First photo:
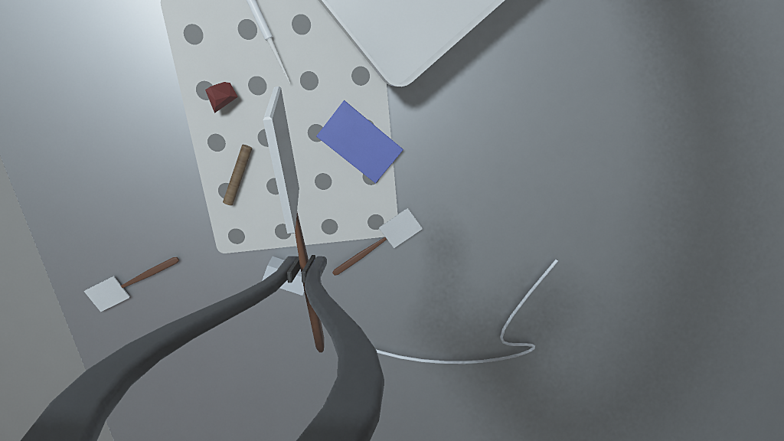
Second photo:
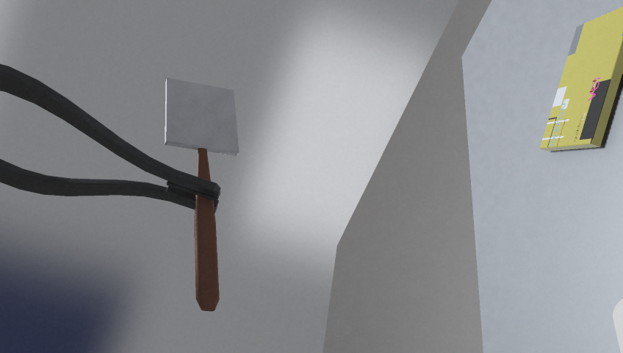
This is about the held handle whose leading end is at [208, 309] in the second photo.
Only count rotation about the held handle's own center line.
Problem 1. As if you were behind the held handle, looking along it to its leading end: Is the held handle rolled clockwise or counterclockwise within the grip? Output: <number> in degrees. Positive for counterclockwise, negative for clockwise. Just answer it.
8
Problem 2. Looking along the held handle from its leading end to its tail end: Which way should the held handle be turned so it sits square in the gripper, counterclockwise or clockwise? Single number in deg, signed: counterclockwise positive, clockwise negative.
8
